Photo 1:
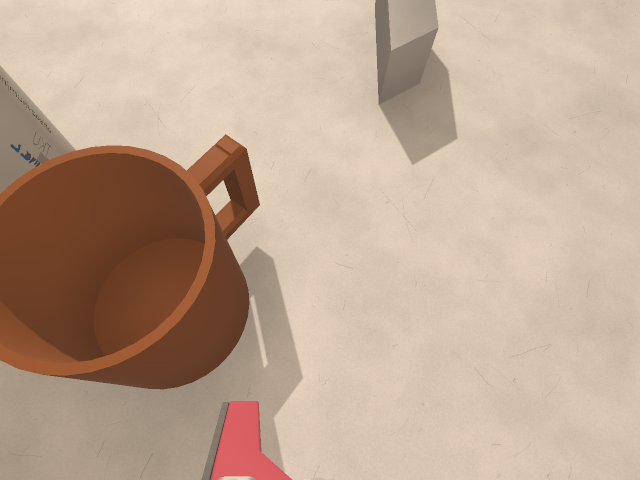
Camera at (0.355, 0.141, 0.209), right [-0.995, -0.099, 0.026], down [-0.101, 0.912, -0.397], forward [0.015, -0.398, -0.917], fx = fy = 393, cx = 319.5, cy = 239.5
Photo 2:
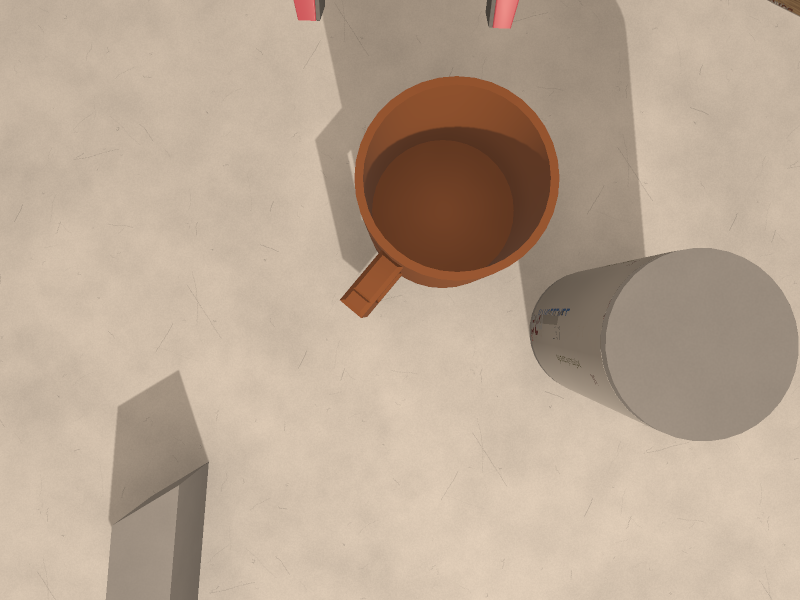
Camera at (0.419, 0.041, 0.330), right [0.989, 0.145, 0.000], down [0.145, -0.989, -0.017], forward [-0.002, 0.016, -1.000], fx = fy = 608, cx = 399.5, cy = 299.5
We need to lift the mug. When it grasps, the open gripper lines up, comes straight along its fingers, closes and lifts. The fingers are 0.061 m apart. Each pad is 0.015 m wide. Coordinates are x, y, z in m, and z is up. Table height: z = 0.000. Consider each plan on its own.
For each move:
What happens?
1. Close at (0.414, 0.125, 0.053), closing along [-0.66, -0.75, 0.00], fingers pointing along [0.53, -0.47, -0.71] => A finger hits the mug on the way in.
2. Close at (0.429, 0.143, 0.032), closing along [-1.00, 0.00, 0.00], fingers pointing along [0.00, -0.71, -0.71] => A finger catches its edge, and pushes it aside.
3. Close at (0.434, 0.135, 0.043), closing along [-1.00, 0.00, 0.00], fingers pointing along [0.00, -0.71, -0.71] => A finger catches its edge, and pushes it aside.
